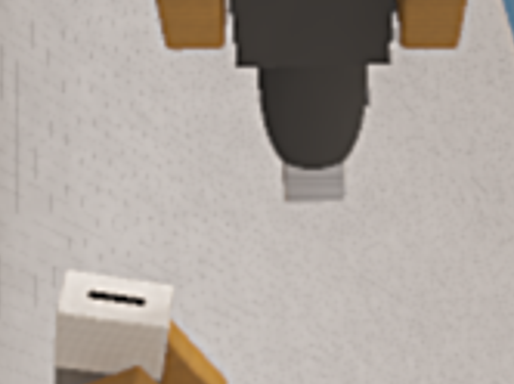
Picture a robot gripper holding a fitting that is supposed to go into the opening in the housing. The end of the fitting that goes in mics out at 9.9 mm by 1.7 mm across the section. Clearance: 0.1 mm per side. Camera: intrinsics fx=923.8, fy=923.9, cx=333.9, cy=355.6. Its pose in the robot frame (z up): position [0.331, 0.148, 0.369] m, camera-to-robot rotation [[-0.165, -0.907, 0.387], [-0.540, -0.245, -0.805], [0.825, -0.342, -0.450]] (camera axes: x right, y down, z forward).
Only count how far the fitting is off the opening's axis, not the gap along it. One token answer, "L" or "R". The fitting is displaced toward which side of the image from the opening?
R
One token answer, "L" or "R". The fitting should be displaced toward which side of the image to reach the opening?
L
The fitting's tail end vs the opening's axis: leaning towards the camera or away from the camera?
Towards
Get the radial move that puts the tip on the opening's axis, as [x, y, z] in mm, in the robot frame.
[5.7, 21.2, -19.8]
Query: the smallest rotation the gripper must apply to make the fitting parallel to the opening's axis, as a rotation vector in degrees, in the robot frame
[16, 8, -13]
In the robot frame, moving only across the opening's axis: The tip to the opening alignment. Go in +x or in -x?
+x
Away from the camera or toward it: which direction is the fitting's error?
Away from the camera.
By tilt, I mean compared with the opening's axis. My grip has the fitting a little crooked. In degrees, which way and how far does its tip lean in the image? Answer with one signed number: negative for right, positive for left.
-11°
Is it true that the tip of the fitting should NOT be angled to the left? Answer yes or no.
no
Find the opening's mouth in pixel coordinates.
(116,298)
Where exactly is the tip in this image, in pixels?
(313,198)
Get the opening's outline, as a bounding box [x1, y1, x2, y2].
[87, 290, 145, 306]
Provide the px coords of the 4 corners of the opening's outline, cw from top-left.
(89,290), (145,298), (144,306), (87,297)
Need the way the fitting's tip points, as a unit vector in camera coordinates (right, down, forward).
[-0.01, 0.42, 0.91]
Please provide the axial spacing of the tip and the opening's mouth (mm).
28.7
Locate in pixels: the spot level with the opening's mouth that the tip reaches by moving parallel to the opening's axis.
(280,319)
